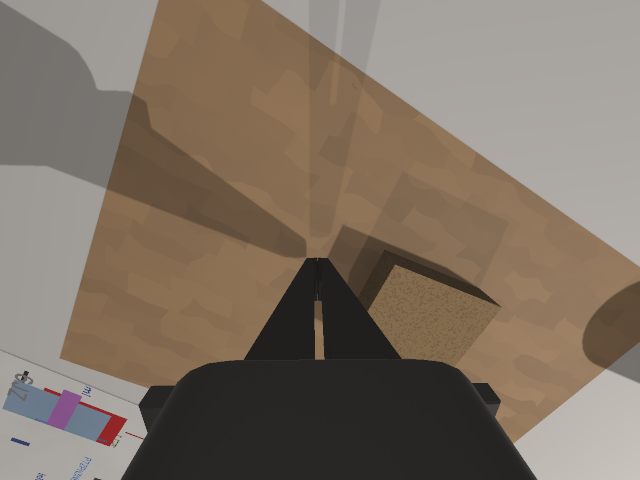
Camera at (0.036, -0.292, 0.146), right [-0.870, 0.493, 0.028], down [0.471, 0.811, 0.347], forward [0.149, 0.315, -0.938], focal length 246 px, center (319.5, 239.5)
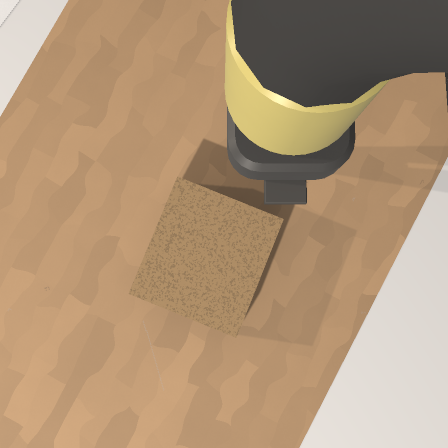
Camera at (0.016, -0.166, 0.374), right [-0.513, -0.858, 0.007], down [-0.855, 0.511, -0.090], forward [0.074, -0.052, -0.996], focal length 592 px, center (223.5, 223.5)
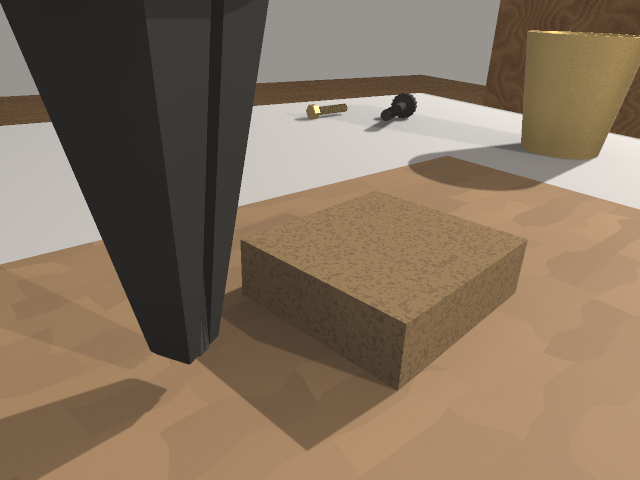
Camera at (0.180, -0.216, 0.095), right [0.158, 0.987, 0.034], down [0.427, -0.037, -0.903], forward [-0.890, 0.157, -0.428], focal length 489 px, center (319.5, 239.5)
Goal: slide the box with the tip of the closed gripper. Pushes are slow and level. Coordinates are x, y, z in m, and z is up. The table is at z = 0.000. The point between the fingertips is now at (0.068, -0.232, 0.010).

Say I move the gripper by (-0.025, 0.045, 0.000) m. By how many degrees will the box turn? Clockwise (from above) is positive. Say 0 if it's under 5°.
0

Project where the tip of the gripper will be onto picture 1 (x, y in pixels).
(384, 302)

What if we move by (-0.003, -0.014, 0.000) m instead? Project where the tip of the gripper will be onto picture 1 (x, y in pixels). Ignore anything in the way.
(310, 245)
